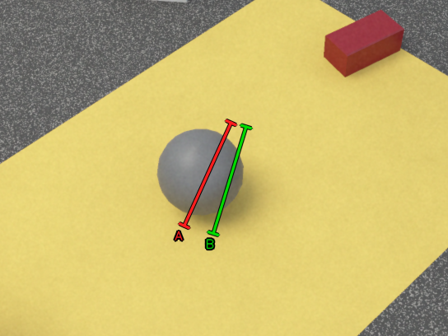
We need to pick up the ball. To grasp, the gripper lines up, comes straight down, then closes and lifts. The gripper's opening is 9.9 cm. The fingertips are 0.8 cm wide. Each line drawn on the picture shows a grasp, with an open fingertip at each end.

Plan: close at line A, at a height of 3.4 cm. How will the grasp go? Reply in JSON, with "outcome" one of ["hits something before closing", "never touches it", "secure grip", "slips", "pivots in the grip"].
{"outcome": "secure grip"}
